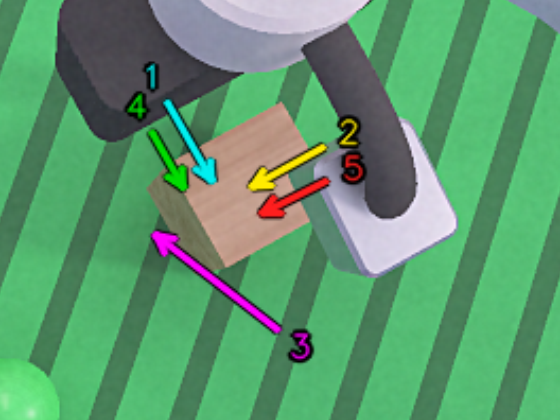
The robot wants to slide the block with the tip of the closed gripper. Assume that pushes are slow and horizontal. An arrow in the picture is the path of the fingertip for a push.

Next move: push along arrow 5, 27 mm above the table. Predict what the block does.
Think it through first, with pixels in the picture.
The push goes from [325, 181] to [262, 213].
In the picture, it goes mostly left.
The center of mass is at [234, 195]. Projected to the push's height, it's at [230, 198].
The push's line passes below the center of mass.
Pushing left, below the center of mass, turns it clockwise.
Answer: It slides, and turns clockwise by about 15° (seen from above).
